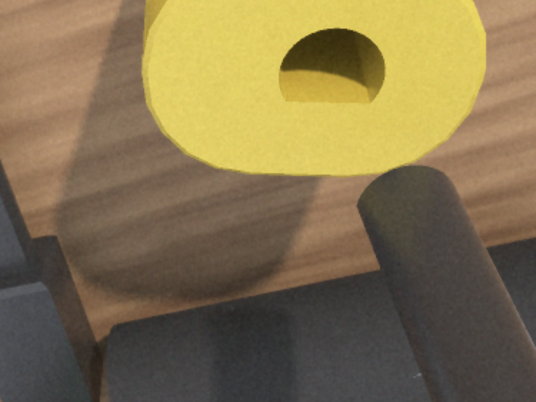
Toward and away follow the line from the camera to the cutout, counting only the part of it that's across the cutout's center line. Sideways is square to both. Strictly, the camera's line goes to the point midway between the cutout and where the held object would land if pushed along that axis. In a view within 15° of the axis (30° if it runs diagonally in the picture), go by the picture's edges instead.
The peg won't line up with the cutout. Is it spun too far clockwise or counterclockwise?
It's spun 37° too far clockwise.
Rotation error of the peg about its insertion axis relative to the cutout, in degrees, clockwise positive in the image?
+37
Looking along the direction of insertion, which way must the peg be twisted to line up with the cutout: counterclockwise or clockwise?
counterclockwise
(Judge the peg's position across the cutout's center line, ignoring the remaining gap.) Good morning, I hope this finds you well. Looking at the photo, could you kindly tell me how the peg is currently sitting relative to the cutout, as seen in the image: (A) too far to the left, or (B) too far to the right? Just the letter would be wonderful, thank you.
B
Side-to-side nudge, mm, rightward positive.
-4.4 mm
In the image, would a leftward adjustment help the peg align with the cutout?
Yes
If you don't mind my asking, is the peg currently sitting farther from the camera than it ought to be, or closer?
farther
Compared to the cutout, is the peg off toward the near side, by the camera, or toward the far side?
Toward the far side, 10.8 mm.
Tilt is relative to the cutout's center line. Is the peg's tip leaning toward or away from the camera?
It's leaning toward the camera.
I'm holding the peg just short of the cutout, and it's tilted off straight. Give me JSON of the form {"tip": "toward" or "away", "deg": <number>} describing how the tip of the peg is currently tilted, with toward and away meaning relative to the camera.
{"tip": "toward", "deg": 3}
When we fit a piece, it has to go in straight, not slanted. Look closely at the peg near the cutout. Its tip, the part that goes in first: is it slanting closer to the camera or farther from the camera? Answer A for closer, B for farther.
A
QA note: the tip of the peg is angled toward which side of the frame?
Left
